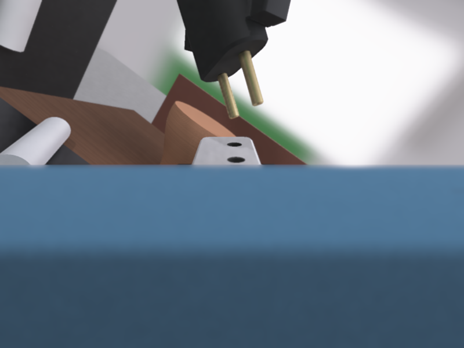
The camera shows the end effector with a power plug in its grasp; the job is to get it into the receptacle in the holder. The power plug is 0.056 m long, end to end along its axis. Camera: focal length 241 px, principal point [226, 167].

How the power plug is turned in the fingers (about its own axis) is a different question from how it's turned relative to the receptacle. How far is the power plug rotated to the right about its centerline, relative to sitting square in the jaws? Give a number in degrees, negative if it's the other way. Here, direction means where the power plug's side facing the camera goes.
-2
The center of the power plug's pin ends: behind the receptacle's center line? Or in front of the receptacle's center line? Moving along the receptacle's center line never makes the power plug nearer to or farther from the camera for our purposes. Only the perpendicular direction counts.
Behind
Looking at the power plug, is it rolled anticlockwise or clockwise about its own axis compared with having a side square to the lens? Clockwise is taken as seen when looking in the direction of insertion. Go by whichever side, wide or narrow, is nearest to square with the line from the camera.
Anticlockwise
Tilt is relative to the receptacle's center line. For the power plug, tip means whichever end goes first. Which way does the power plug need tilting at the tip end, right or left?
Left
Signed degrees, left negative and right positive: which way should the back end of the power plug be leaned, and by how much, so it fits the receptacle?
+18°
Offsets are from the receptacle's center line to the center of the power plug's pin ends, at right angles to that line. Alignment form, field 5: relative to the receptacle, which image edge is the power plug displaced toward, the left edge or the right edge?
Right edge
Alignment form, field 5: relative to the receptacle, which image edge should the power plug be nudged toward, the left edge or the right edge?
Left edge
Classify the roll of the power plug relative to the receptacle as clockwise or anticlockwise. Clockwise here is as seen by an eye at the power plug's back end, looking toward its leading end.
Anticlockwise
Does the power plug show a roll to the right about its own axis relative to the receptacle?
Yes
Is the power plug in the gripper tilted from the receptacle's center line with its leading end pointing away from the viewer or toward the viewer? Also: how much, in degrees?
Toward, 16 degrees
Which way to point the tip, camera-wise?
Away from the camera.
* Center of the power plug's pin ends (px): [245, 111]
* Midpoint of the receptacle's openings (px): [235, 151]
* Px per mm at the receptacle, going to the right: 2.5
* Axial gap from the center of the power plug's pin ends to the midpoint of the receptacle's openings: 14 mm
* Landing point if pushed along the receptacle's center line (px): [244, 146]
